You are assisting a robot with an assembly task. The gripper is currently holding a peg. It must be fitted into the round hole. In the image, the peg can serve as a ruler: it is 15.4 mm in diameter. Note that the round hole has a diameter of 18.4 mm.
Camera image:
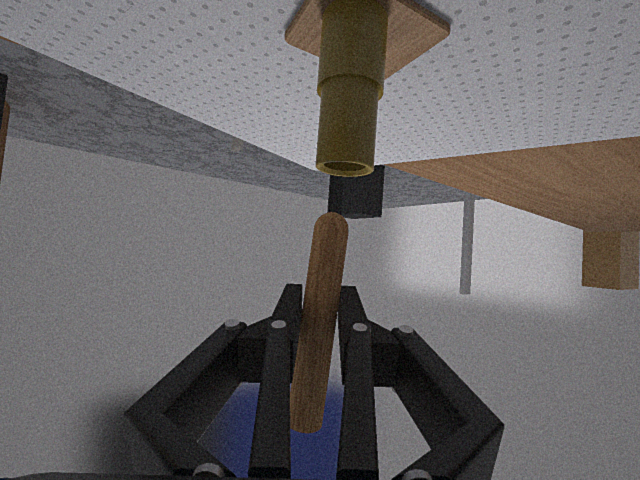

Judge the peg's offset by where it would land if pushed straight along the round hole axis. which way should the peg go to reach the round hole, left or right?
right
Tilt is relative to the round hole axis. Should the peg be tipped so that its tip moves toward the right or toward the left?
Its tip should move toward the left.
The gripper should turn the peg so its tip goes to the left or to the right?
So the tip goes to the left.
